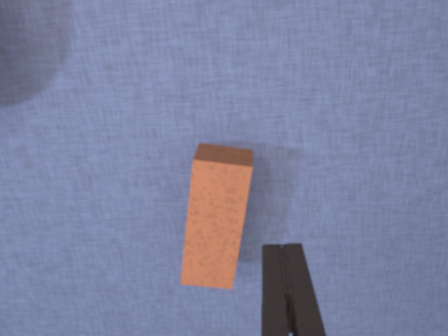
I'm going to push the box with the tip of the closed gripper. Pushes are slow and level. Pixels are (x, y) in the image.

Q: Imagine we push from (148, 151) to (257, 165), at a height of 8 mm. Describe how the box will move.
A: It slides, and turns clockwise by about 40° (seen from above).

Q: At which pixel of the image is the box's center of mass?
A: (216, 217)

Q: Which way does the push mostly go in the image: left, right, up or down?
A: right
